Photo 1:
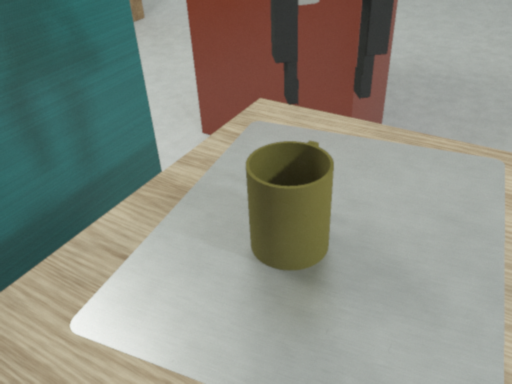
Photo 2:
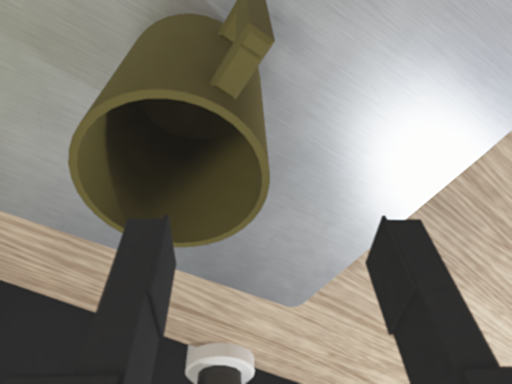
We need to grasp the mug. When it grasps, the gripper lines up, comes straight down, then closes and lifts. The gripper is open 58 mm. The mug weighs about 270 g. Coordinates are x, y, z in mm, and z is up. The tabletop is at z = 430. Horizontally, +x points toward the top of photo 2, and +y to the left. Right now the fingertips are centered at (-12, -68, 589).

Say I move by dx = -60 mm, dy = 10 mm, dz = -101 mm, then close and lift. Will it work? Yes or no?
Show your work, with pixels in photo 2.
Open fingertips: (194, 184) and (289, 185)
Their height above the table: 59 mm
Way in: a finger hits the mug at (185, 246).
Answer: No
